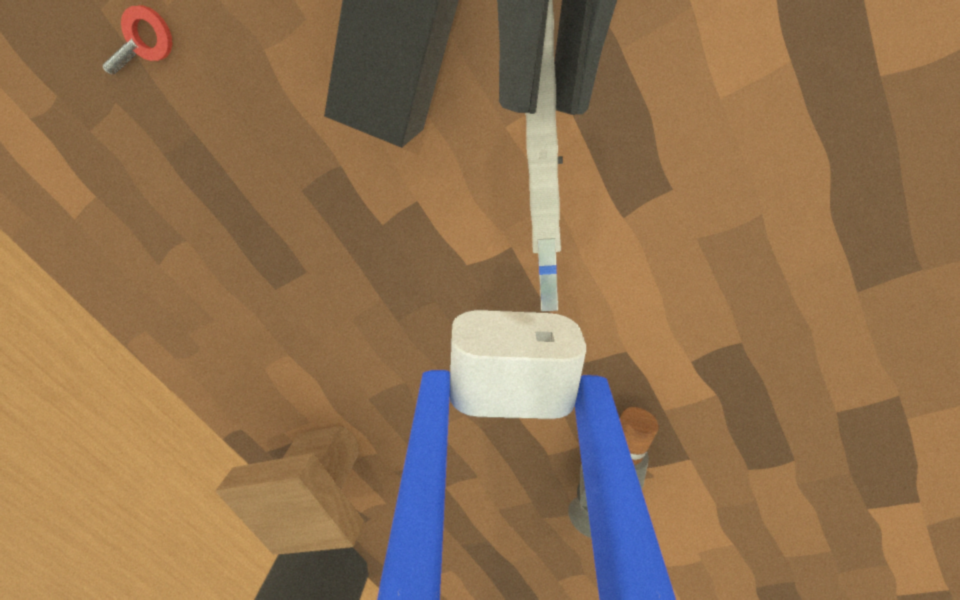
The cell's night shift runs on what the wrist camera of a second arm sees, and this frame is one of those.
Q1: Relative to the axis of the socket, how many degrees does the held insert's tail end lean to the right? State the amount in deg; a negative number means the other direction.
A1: -10

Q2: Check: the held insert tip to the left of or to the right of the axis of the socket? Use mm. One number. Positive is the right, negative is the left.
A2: 0.0

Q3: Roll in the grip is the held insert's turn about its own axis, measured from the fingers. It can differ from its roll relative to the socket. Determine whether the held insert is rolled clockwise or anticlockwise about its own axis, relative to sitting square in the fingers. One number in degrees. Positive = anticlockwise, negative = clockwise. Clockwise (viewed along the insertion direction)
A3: -28

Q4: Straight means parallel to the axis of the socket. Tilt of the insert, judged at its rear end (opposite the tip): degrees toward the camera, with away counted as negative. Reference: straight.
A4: -2°

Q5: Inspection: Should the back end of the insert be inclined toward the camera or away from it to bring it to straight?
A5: The back end should be inclined 2° toward the camera.

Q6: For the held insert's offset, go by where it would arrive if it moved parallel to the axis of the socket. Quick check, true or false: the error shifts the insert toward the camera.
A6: False
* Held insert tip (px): [549, 307]
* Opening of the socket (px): [544, 336]
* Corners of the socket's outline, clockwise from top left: [534, 331], [552, 331], [555, 342], [536, 341]
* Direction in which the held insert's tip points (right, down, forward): [0.10, 0.88, 0.46]
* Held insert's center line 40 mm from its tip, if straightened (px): [578, 116]
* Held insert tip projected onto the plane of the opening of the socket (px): [545, 334]
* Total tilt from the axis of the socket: 10°
